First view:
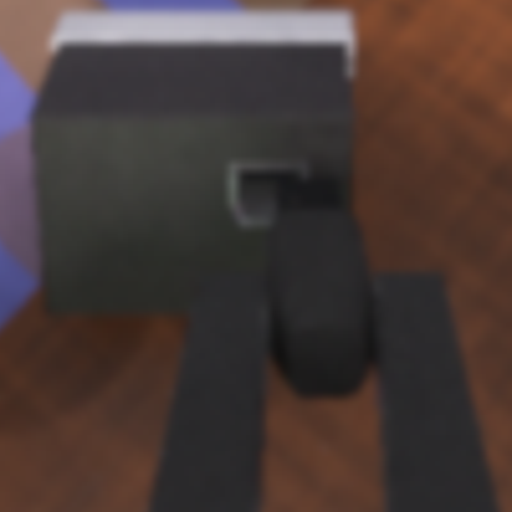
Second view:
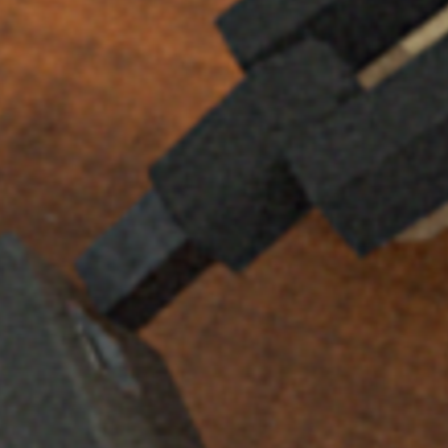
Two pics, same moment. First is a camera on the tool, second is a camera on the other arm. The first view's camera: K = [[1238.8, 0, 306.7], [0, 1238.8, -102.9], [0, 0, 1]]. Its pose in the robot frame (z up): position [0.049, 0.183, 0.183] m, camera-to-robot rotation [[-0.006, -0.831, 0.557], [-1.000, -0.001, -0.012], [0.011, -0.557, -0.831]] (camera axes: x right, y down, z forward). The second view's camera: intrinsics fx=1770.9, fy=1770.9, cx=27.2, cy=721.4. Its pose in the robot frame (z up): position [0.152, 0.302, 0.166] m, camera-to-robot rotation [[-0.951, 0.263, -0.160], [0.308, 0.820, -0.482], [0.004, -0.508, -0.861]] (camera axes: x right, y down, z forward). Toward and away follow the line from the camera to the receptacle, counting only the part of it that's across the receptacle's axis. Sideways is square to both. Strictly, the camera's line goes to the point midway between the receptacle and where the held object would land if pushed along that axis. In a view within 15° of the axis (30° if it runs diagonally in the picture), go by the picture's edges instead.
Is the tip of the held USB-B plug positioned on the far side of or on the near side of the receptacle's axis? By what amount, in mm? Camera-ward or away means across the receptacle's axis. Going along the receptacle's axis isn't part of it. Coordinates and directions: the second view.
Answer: 3.4 mm to the far side

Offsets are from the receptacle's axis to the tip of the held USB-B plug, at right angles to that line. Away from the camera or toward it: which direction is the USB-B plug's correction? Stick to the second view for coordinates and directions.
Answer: Toward the camera.

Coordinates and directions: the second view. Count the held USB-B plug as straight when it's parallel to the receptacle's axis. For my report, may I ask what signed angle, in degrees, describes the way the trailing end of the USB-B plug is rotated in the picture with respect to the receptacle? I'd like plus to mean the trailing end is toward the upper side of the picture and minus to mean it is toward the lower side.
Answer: +5°

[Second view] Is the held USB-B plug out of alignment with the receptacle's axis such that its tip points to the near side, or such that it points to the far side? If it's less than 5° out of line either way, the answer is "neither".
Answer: neither

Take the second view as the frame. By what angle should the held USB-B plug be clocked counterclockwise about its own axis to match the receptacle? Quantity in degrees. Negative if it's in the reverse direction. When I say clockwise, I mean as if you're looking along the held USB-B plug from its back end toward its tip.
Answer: -1

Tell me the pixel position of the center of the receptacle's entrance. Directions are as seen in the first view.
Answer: [267, 193]

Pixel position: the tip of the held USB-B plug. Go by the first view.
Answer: [307, 203]

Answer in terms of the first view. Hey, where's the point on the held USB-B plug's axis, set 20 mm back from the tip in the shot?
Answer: [318, 293]

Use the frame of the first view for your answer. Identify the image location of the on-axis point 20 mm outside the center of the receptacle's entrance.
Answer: [264, 291]

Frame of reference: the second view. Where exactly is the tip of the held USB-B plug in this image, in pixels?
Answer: [106, 303]

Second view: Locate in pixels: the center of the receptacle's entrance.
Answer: [105, 351]

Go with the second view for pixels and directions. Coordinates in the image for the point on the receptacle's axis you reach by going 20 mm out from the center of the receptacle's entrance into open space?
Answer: [264, 230]

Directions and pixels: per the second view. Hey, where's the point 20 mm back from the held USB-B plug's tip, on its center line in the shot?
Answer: [252, 167]

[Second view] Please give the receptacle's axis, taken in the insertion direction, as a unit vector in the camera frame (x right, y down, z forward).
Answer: [-0.77, 0.51, 0.39]

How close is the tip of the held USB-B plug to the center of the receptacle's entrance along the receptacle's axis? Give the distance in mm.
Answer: 2.3 mm

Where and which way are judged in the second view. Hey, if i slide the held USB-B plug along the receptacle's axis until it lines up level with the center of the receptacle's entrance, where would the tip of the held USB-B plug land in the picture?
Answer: [89, 317]

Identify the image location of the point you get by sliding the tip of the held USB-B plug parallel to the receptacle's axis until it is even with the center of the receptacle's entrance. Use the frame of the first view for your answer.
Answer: [307, 193]

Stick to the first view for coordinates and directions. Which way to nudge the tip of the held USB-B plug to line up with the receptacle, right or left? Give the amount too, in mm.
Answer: 5.1 mm left

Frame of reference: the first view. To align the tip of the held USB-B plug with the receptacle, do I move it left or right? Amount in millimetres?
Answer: 5.1 mm left

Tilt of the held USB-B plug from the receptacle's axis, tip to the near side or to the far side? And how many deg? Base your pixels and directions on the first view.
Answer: 4° to the far side

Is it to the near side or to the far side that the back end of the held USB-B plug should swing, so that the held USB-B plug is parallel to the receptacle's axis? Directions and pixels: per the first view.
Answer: Far side
